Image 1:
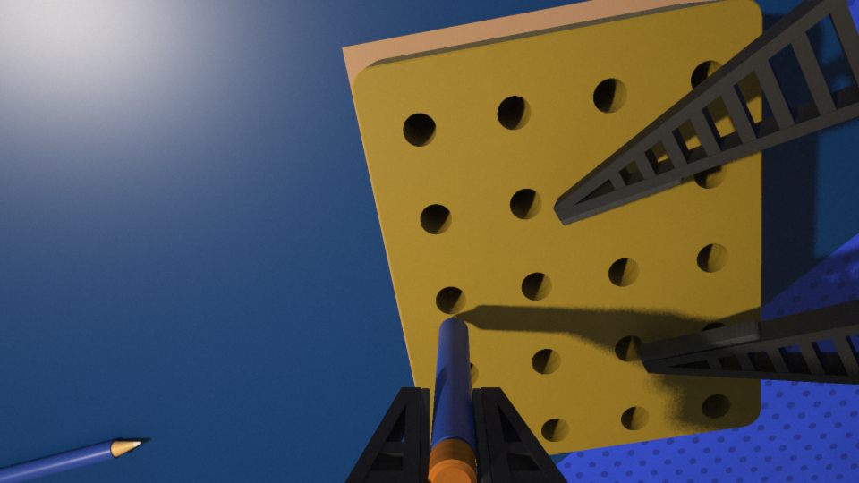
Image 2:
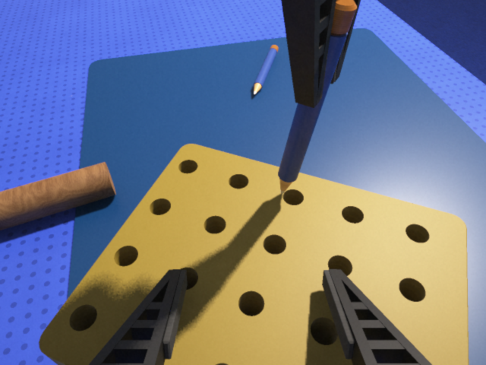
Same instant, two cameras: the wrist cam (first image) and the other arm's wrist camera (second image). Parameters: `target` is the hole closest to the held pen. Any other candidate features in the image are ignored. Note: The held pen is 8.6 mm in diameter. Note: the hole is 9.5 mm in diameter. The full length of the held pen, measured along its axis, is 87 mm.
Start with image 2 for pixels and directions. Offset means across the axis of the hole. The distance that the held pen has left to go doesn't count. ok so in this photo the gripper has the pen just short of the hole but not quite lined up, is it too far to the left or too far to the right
too far to the left
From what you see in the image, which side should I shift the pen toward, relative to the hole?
The right
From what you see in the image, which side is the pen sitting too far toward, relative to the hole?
The left
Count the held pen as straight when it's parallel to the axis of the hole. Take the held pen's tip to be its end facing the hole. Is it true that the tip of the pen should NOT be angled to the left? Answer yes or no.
yes
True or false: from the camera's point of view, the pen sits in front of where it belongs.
False
